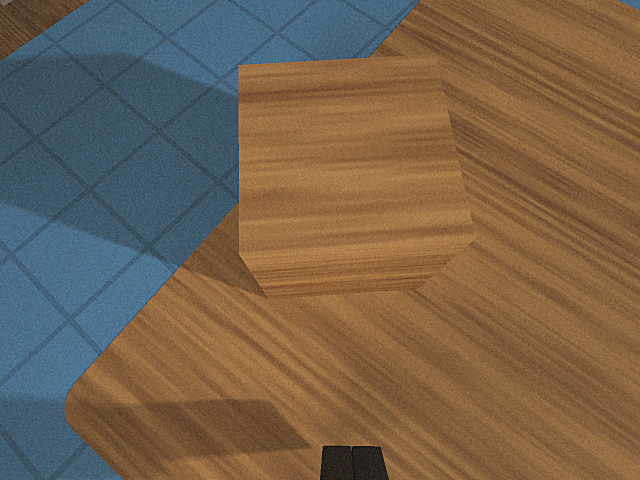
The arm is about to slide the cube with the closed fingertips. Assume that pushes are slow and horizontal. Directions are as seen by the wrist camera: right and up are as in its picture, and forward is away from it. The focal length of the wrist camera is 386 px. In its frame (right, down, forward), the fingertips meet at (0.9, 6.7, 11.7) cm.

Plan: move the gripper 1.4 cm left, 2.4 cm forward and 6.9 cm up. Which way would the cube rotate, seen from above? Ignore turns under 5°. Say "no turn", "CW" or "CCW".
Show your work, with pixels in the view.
The push goes from (351, 461) to (308, 235).
In the view, it goes mostly up.
The center of mass is at (341, 192). Projected to the push's height, it's at (339, 210).
The push's line passes left of the center of mass.
Pushing up, left of the center of mass, turns it clockwise.
Answer: CW

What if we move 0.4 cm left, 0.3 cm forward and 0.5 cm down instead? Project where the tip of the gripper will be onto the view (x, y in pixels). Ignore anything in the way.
(335, 472)
